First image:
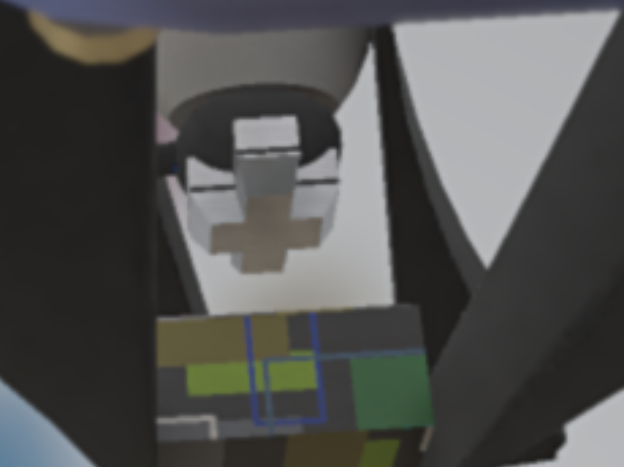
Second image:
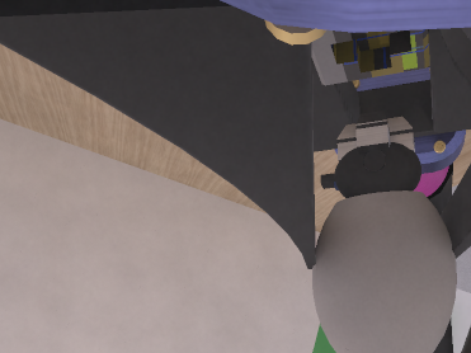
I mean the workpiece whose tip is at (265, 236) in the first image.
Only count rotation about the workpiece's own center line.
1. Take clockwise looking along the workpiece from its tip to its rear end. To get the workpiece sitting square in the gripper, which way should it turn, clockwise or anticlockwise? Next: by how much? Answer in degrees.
12.5 degrees anticlockwise
